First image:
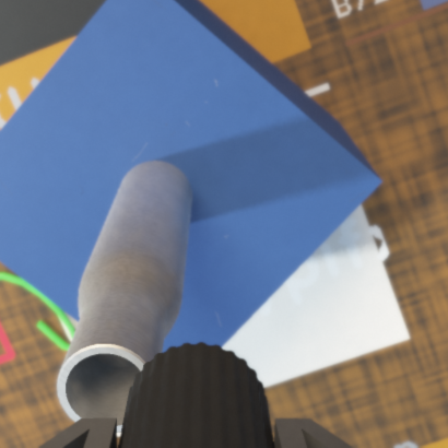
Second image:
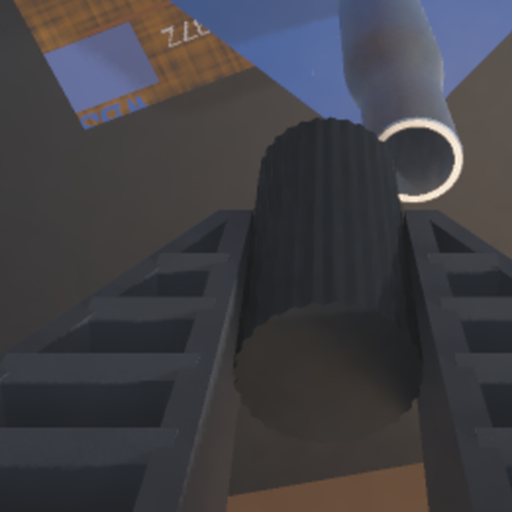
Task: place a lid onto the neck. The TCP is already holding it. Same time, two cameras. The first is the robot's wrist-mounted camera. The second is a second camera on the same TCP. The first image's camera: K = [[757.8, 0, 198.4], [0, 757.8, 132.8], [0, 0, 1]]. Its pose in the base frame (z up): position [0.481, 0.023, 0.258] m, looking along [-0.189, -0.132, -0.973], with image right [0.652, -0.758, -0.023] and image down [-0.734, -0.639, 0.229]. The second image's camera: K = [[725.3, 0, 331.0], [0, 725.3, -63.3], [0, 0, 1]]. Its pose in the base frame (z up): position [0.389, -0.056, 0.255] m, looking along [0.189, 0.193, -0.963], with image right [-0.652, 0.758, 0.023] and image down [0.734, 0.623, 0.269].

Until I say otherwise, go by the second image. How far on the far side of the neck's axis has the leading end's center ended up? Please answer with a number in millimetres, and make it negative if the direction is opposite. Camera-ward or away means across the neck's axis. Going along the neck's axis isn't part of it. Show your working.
The second image: leading end at (327,175), neck at (415,161)
The first image: leading end at (197,408), neck at (106,390)
Let g be the gap along the axis, d the offset away from the second image's camera, and s the offset to the right in the second image
s ≈ -13.0 mm
In the second image it looks -0.8 mm out along the axis: 0.55 g + 0.83 d + 0.09 s = -0.8
In the first image it looks -0.5 mm out along the axis: 0.54 g - 0.78 d + 0.31 s = -0.5
Solving: g = 3.7 mm, d = -2.0 mm
So: -2.0

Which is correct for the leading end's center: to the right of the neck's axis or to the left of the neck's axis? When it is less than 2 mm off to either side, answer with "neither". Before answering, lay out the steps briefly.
Leading end at (327,175), neck at (415,161)
Gap along the axis ≈ 3.7 mm
Pushed straight on, it lands at (327,161)
Its miss has a component of 87.5 px left
Scale that way ≈ 6.75 px/mm
Offset = 87.5 / 6.75 = 13.0 mm
So: left

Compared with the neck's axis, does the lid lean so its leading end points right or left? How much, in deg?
right, 1 degree

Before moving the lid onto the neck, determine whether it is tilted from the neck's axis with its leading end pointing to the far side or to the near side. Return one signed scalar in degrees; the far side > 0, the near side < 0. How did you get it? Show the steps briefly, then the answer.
If it were straight, the lid would be seen about 34° from end-on
It's seen about 38° from end-on
Its back end leans 38 - 34 = 4° to the far side, so its leading end points to the near side
So: -4

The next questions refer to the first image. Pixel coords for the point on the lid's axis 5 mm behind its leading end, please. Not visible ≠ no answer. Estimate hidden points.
(196,428)

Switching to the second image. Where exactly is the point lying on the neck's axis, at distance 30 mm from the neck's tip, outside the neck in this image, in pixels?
(452,318)

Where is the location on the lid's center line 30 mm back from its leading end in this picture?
(328,361)

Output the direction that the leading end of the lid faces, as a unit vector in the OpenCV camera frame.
[-0.01, -0.34, 0.94]

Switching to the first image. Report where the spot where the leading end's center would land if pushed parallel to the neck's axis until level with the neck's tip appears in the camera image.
(197,393)

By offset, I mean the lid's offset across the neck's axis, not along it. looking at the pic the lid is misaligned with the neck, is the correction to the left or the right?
to the left

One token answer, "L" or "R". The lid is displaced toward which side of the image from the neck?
R
